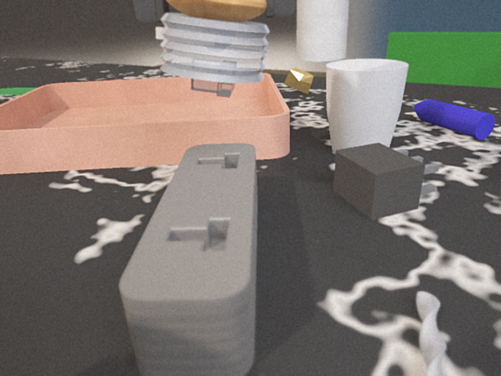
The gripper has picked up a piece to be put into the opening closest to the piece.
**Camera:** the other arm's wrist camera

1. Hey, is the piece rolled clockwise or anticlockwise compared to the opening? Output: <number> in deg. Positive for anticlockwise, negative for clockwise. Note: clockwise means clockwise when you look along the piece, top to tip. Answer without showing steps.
-2

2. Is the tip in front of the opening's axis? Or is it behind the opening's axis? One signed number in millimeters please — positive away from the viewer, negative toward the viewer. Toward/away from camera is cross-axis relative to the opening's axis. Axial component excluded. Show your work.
Tip at (212, 91), opening at (217, 160)
Gap along the axis ≈ 22.2 mm
Pushed straight in, it lands at (217, 158)
Its miss has a component of 2.7 px away from the viewer
Scale that way ≈ 1.08 px/mm
Offset = 2.7 / 1.08 = 2.5 mm
Answer: 2.5

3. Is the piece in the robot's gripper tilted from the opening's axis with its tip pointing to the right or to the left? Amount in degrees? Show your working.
Tip at (212, 91)
20 mm back along its center line: (217, 22)
If it were straight, that would be at (206, 21)
The difference has a component of 10.7 px to the right
At about 3.45 px/mm, that's 10.7 / 3.45 = 3.1 mm
Its top leans asin(3.1 / 20) = 9° that way, so its tip points to the left
Answer: left, 9 degrees

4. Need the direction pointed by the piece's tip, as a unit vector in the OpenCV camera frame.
[-0.11, 0.90, 0.42]
